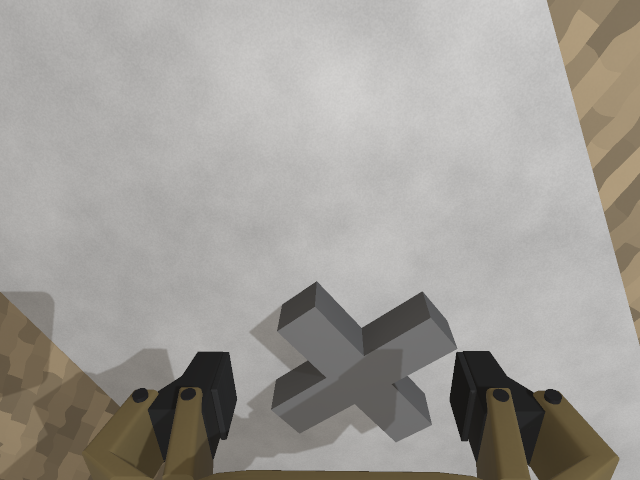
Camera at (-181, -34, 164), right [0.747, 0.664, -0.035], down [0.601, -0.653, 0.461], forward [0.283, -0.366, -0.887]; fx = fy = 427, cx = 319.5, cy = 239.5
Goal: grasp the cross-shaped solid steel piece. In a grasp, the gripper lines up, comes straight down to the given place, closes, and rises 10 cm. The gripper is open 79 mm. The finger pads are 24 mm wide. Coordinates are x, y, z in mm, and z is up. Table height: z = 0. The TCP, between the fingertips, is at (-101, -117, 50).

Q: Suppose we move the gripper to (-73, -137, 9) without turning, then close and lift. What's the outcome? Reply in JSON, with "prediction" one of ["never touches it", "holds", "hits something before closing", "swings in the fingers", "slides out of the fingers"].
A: {"prediction": "holds"}

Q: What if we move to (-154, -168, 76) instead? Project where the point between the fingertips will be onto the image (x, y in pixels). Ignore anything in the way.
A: (110, 439)
